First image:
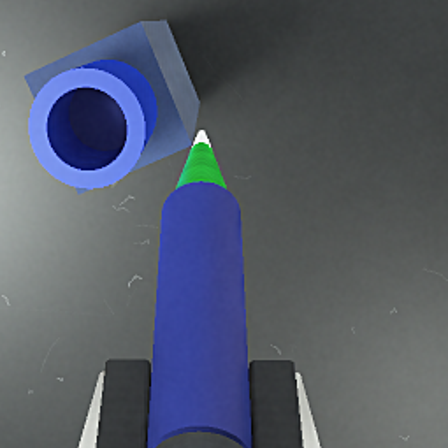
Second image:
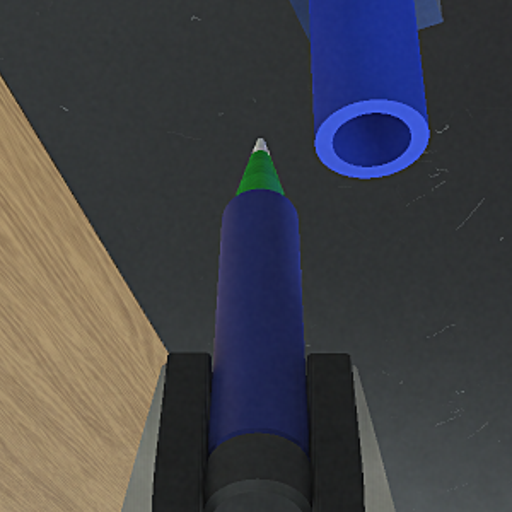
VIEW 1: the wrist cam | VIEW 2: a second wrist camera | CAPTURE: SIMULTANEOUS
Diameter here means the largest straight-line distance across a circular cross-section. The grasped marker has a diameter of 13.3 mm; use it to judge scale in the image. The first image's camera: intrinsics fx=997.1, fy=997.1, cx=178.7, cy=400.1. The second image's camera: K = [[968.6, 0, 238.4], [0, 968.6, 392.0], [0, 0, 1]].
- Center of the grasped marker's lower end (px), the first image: [201, 133]
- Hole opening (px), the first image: [86, 129]
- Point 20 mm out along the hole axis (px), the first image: [72, 141]
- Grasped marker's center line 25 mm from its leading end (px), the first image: [201, 201]
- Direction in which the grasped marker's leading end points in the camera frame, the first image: [0.02, -0.67, 0.75]
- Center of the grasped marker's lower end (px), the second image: [260, 141]
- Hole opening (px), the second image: [371, 140]
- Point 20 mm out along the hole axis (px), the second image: [378, 223]
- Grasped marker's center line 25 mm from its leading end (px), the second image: [260, 207]
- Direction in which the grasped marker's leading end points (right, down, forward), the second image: [0.02, -0.67, 0.75]
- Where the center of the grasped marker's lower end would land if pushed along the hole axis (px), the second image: [260, 139]
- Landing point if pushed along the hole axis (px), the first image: [201, 133]
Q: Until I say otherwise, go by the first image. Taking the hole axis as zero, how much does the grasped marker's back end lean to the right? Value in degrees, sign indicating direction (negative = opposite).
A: 0.7
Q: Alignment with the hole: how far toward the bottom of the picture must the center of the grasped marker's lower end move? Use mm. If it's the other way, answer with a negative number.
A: -0.6
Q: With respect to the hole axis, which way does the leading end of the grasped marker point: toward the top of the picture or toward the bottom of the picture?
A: Up
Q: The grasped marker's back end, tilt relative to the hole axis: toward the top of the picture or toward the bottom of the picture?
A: Down
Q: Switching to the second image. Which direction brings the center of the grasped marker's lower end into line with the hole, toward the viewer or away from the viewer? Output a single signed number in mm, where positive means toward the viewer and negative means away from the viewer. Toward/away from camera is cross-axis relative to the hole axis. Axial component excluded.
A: -2.5
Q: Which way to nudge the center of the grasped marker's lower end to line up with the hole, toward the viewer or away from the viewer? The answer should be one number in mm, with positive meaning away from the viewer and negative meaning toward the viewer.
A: 2.5
